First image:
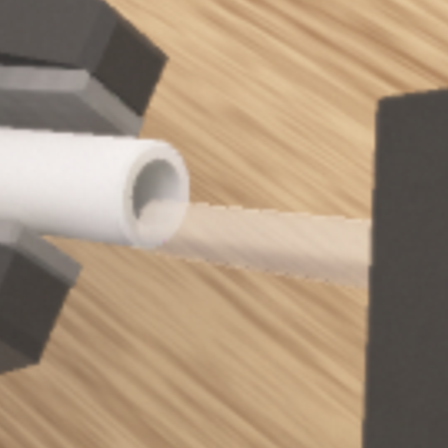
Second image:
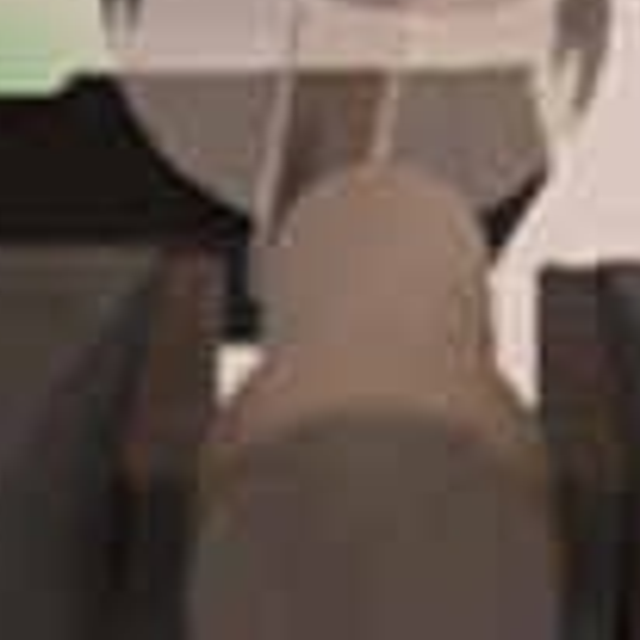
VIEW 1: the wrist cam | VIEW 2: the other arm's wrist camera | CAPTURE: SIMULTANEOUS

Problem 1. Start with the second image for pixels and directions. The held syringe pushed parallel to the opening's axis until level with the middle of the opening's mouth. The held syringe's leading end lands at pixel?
(300, 291)
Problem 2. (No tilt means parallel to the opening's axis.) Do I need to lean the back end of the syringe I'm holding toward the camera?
No.
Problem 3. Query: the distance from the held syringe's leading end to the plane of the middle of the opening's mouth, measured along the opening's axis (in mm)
1.6 mm
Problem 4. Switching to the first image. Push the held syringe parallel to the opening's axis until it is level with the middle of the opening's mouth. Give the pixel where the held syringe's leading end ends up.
(136, 224)
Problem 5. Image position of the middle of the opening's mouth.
(157, 194)
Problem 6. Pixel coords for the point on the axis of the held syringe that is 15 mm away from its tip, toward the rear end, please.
(327, 249)
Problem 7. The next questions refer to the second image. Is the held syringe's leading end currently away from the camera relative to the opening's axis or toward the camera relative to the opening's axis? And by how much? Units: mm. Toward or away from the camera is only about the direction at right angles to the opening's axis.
Away, 1.0 mm
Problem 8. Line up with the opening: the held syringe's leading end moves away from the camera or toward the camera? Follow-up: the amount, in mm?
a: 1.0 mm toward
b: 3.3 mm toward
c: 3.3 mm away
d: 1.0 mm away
a
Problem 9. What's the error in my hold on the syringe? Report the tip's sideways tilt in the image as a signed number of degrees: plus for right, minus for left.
-3°
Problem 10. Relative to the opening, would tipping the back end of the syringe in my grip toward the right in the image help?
No
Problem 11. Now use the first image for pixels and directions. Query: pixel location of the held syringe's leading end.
(151, 226)
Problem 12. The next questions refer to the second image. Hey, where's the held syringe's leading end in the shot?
(301, 278)
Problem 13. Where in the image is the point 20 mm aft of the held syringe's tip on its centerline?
(347, 43)
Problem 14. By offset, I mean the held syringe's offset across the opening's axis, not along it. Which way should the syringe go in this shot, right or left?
It should go right.
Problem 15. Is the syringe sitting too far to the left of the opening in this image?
Yes
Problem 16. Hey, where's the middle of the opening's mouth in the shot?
(380, 270)
